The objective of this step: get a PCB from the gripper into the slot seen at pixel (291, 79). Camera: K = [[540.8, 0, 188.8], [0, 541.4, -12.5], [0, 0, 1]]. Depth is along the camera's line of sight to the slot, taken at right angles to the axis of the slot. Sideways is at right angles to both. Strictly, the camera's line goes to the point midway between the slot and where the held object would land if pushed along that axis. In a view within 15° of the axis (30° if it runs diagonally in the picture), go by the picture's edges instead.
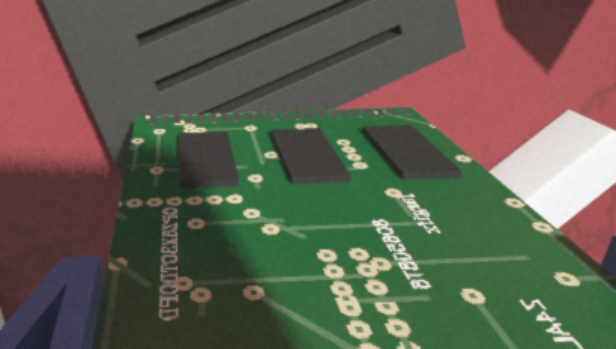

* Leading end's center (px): [273, 115]
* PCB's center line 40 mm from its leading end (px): [348, 270]
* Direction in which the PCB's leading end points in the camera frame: [-0.03, -0.14, 0.99]
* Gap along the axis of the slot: 8.4 mm
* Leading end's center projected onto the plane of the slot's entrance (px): [257, 96]
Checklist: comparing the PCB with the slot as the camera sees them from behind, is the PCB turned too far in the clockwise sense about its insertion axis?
Yes
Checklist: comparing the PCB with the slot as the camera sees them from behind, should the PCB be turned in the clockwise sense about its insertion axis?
No
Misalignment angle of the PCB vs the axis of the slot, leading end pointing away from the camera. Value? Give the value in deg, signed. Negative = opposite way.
10
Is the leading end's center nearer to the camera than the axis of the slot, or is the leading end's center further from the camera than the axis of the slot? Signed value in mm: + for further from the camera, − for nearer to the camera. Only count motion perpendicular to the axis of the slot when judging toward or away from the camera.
-2.7
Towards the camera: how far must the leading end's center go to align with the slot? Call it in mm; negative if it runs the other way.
-2.7
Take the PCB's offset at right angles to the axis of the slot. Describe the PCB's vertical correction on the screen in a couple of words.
Move it up
